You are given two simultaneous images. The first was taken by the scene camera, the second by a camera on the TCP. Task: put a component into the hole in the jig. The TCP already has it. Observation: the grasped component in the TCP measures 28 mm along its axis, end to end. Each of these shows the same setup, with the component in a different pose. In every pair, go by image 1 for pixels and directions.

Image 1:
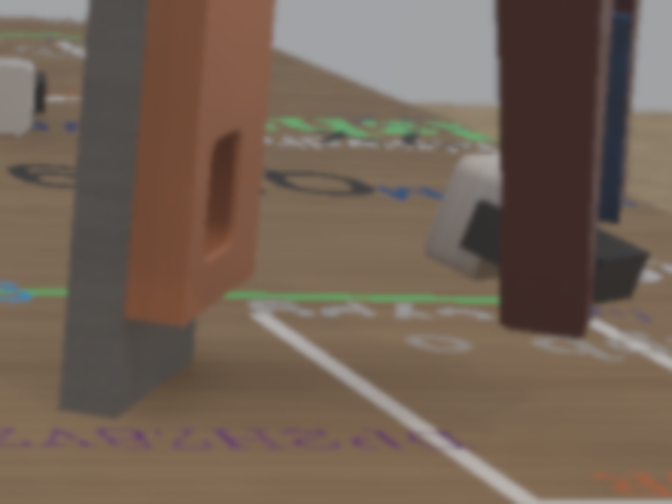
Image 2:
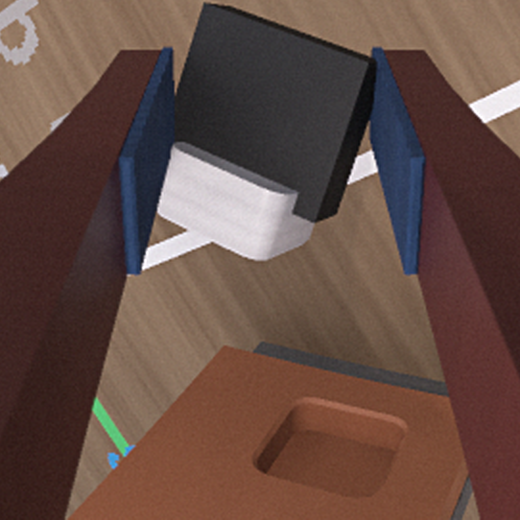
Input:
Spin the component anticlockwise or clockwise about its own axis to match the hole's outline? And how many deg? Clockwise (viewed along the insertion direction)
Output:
4 deg anticlockwise

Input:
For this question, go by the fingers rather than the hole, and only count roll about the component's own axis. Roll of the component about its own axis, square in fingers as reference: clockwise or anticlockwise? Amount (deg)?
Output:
26 deg clockwise

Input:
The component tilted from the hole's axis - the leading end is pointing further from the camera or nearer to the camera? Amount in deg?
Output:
10 deg further
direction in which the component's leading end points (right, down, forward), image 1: [-0.79, -0.39, 0.47]
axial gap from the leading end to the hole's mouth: 35.3 mm

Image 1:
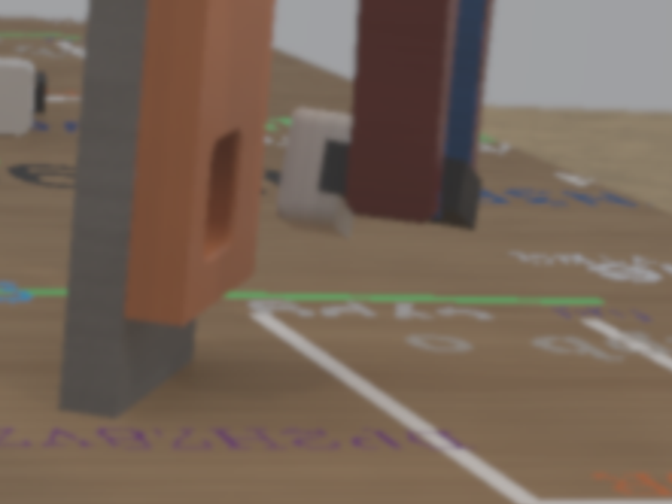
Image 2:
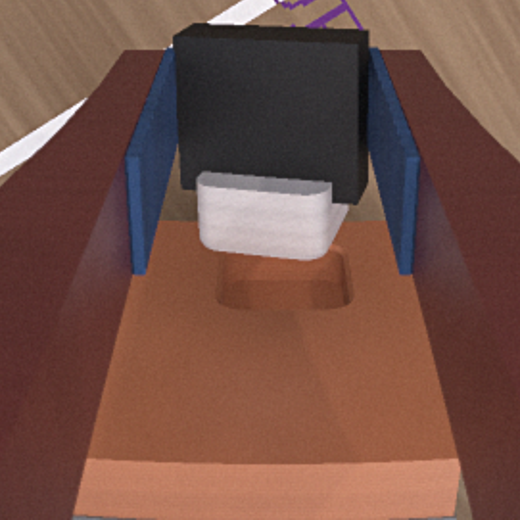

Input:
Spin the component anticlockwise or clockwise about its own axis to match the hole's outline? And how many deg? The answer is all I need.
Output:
16 deg anticlockwise

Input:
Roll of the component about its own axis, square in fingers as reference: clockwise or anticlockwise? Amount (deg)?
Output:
16 deg clockwise

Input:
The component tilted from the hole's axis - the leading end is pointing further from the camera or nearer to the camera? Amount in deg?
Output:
2 deg nearer
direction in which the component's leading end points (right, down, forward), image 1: [-0.95, -0.13, 0.30]
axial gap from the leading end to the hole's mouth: 10.7 mm

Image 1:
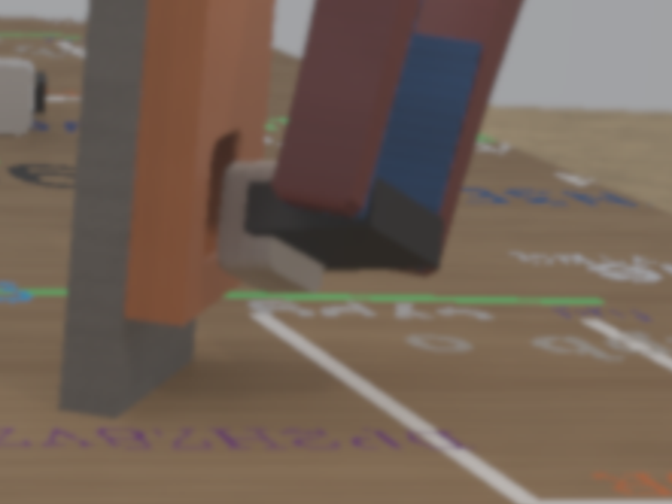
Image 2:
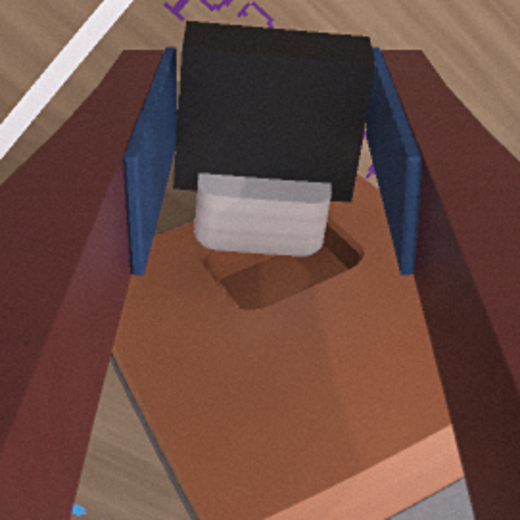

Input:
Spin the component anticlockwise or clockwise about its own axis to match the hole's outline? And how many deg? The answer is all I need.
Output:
24 deg anticlockwise

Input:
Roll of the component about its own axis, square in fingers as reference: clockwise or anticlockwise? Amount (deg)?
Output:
1 deg anticlockwise

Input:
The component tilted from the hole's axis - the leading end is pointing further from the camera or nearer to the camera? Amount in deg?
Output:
16 deg further
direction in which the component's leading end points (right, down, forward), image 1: [-0.83, 0.08, 0.56]
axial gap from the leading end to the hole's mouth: 4.2 mm

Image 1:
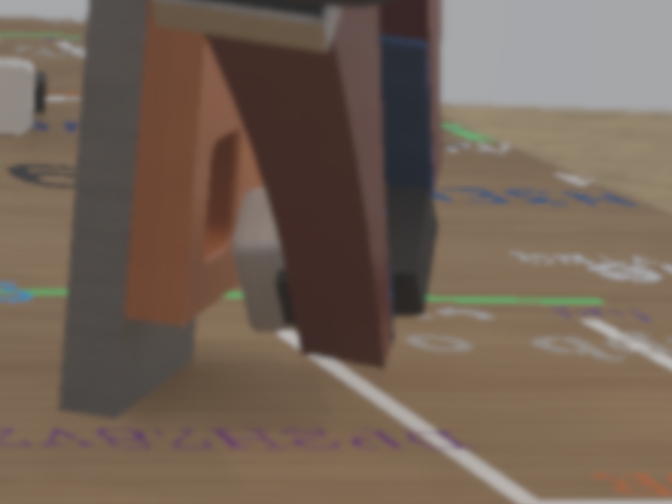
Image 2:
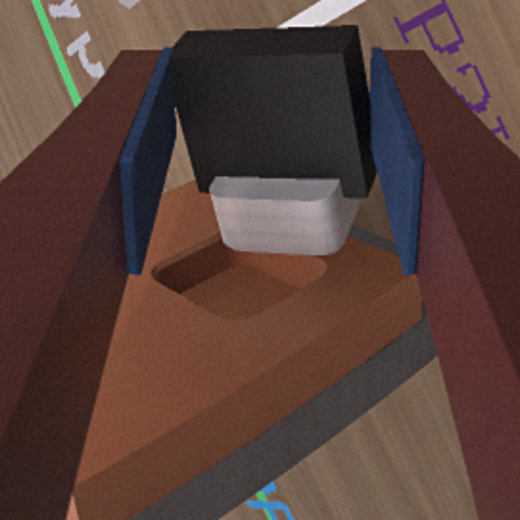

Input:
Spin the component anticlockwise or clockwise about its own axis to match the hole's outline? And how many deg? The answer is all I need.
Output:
25 deg clockwise

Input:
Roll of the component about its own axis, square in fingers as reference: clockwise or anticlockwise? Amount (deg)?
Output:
18 deg clockwise
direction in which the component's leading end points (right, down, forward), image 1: [-0.94, 0.10, 0.31]
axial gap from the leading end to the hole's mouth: 5.8 mm
